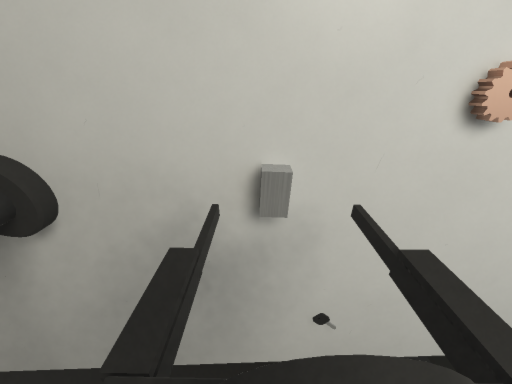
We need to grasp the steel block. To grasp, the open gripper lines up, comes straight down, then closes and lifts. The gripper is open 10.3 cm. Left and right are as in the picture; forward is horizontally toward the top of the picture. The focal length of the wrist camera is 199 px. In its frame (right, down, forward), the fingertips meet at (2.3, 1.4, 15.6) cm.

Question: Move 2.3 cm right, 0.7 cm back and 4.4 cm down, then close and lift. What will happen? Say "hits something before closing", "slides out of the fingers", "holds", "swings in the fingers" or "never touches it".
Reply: holds

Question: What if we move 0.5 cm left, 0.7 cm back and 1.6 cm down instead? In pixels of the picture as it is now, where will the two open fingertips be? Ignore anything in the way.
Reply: (217, 206) and (336, 207)

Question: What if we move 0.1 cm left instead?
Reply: (218, 209) and (350, 209)
